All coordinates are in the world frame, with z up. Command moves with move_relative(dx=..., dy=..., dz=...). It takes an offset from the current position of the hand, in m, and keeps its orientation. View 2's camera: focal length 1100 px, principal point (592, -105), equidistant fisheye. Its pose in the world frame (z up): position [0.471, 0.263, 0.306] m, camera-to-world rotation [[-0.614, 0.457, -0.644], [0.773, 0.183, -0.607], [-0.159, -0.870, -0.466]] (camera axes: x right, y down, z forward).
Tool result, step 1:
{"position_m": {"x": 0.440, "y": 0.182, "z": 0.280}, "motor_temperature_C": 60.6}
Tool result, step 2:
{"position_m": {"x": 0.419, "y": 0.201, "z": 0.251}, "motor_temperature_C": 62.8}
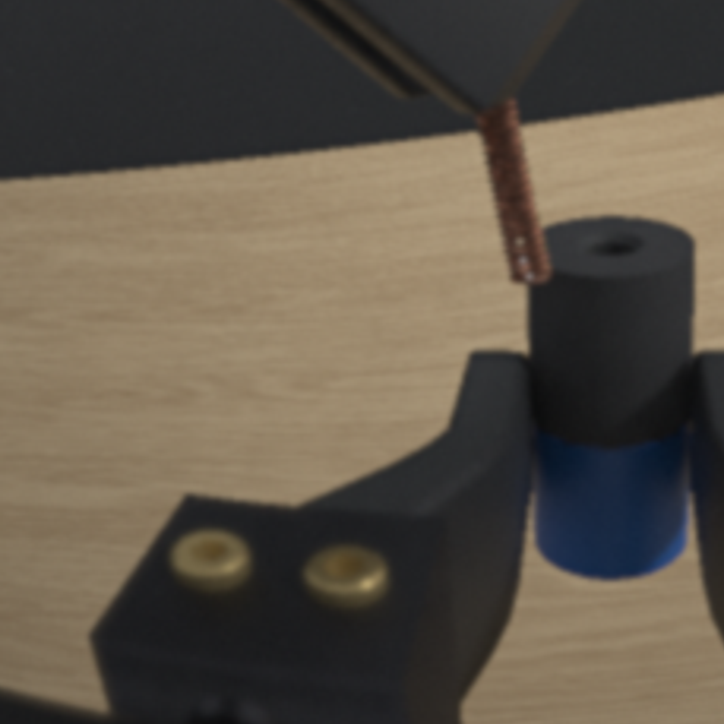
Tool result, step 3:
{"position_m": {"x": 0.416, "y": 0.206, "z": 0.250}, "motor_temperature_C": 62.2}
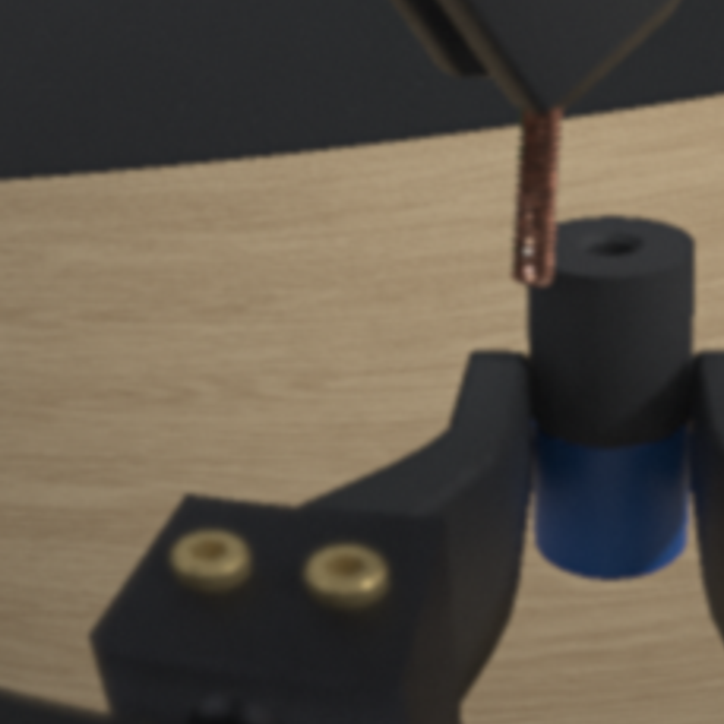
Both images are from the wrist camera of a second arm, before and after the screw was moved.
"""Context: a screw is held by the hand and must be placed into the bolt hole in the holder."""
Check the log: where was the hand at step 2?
{"x": 0.419, "y": 0.201, "z": 0.251}
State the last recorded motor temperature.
62.2 C
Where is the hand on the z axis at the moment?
0.250
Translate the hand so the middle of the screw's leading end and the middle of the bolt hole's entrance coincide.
move_relative(dx=-0.011, dy=0.000, dz=-0.006)
